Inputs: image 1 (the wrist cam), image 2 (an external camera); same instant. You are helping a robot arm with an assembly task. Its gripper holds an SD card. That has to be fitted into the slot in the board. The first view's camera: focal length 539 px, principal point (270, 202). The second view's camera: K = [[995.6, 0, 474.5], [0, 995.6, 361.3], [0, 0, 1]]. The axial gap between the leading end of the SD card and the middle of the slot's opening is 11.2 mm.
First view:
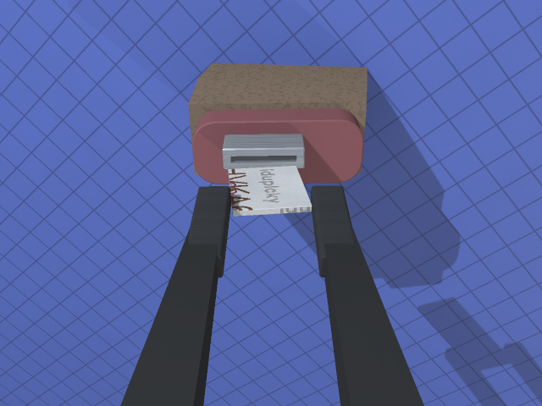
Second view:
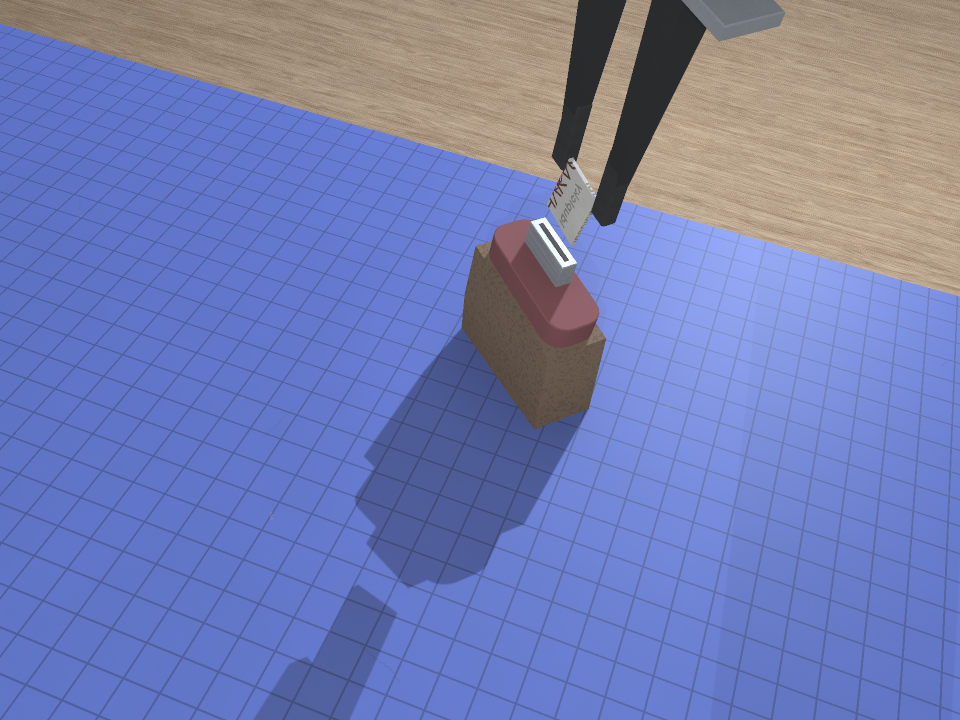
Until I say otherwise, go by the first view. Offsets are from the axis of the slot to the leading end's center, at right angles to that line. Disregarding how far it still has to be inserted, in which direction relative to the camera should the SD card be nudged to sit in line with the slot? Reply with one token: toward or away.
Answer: away
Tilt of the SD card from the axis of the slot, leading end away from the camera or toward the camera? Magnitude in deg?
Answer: 3° away
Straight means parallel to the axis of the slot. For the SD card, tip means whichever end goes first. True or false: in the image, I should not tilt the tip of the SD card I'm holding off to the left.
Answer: True
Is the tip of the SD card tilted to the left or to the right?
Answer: The tip is tilted to the left.
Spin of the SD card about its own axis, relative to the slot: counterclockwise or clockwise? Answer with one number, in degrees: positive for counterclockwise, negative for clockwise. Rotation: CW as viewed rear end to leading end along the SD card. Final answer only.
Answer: -1
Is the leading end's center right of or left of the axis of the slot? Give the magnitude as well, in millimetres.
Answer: 0.4 mm left
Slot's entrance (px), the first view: (263, 159)
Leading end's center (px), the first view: (262, 169)
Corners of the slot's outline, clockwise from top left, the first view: (230, 156), (296, 155), (296, 161), (230, 162)
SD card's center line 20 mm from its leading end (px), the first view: (268, 194)
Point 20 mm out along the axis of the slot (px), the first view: (263, 183)
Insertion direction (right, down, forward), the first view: [0.00, -0.49, 0.87]
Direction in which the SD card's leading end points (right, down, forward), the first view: [-0.11, -0.44, 0.89]
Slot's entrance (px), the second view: (553, 242)
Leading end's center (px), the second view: (560, 224)
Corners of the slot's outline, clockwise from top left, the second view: (538, 224), (543, 222), (569, 260), (564, 262)
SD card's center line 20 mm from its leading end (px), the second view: (575, 196)
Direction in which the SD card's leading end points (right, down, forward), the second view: [-0.25, 0.49, 0.84]
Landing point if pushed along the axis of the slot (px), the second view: (555, 240)
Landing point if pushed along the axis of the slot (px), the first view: (262, 156)
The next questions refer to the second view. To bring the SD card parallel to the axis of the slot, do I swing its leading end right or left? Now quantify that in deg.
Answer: 7° right
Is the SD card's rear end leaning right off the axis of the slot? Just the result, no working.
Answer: Yes
